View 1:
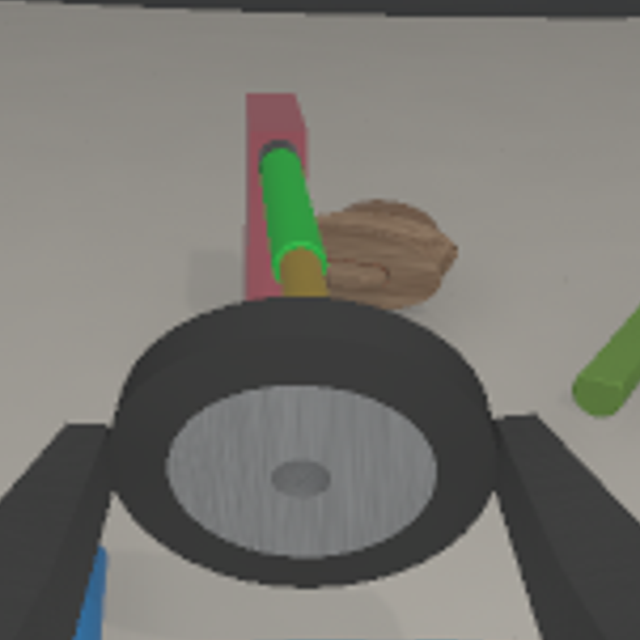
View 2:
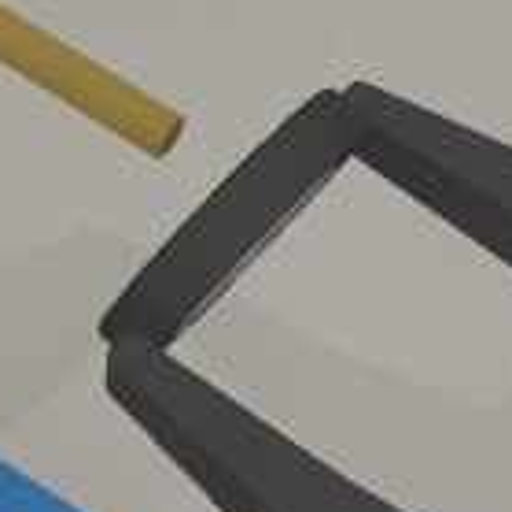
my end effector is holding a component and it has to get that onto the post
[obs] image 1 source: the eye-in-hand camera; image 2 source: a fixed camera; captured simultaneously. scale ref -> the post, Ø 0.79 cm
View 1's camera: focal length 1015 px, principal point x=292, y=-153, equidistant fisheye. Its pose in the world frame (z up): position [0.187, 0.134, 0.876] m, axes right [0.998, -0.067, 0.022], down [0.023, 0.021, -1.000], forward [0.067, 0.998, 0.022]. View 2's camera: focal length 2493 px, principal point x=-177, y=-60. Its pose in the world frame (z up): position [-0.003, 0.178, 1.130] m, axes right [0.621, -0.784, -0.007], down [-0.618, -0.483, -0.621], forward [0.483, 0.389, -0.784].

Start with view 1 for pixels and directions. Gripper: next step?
Tilt the component's back end 8° right and 12° to the near side, pivoting on its leading end. Move the component 4.1 mm right and 5.5 mm to the near side. Then push it straight on.
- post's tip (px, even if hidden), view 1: x=319, y=364
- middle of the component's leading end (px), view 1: x=303, y=434
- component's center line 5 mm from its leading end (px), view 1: x=302, y=458
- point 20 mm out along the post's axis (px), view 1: x=333, y=431
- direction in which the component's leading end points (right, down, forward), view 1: [0.04, -0.21, 0.98]
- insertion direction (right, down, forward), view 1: [-0.07, 0.02, 1.00]
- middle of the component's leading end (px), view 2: x=212, y=208
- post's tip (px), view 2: x=171, y=138
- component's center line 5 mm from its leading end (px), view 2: x=236, y=230
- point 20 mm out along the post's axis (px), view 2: x=279, y=205
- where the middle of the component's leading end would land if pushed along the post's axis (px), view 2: x=156, y=172
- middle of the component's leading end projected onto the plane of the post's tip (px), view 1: x=298, y=398

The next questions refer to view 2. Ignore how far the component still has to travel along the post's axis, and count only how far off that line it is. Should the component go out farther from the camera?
No

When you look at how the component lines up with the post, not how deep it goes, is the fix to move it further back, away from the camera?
No
